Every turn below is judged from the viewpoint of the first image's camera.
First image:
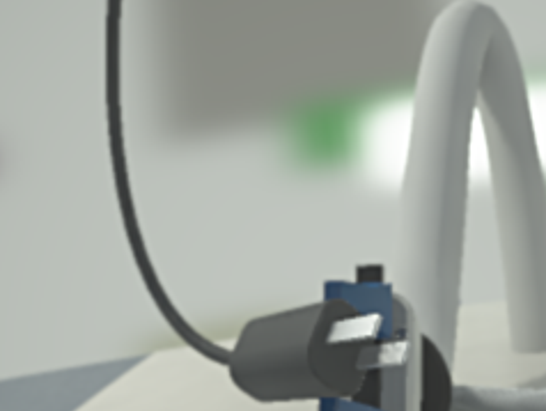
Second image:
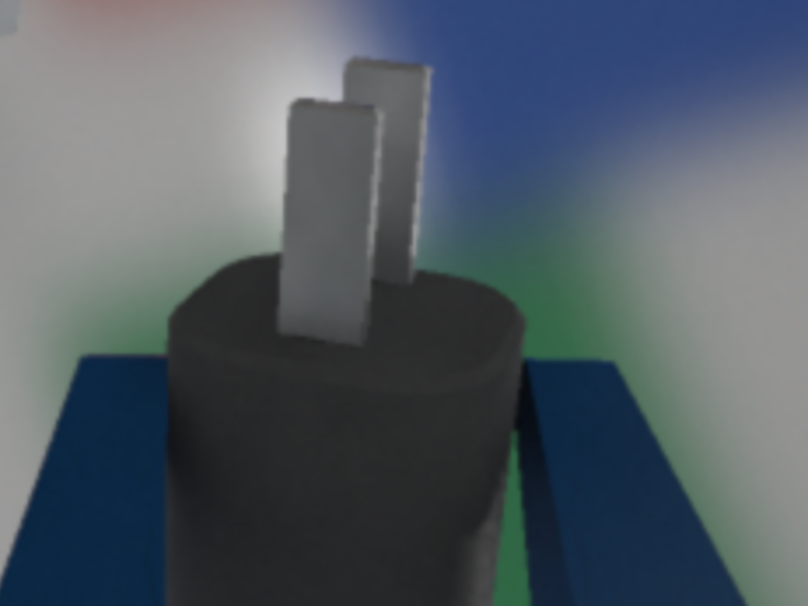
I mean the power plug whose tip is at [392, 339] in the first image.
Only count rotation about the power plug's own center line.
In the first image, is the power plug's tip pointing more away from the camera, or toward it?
toward
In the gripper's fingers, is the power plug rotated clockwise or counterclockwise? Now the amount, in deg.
23.2 deg clockwise
